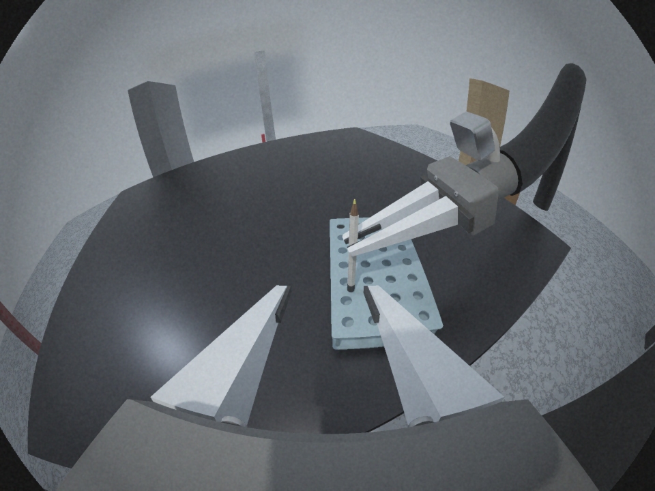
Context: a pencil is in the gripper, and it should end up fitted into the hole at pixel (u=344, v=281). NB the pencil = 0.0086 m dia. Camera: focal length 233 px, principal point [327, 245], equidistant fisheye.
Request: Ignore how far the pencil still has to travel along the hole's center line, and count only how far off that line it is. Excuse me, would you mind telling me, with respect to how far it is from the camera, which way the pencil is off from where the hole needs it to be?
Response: Too near the camera
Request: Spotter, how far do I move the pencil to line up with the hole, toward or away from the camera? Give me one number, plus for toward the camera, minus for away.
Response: -13.7 mm
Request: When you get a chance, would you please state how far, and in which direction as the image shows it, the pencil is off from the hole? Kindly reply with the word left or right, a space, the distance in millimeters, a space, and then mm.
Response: right 6.9 mm
